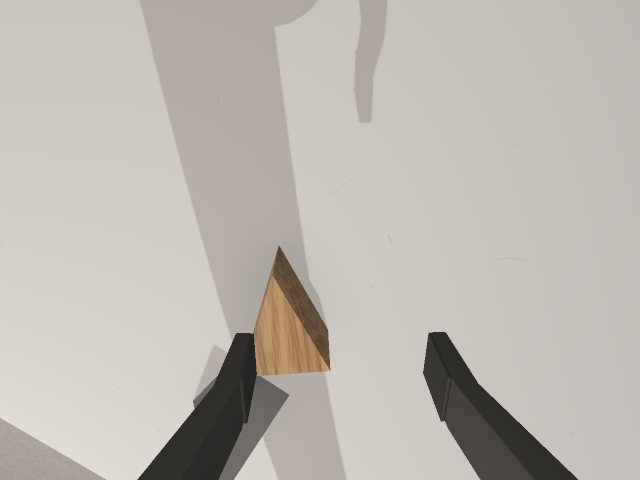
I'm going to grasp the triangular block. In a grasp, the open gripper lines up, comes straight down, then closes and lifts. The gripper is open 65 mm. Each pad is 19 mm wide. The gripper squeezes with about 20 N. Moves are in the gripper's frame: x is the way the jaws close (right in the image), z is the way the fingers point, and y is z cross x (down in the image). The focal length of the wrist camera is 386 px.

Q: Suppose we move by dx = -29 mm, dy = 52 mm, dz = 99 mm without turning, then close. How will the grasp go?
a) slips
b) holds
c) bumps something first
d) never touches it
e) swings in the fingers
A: b

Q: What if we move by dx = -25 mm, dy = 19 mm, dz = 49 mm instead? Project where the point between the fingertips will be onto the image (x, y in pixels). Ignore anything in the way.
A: [284, 320]

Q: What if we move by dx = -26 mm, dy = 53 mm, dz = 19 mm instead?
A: [280, 416]

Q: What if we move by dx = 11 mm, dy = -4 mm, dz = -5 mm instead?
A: [373, 354]

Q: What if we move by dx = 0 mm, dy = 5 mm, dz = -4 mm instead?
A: [341, 371]
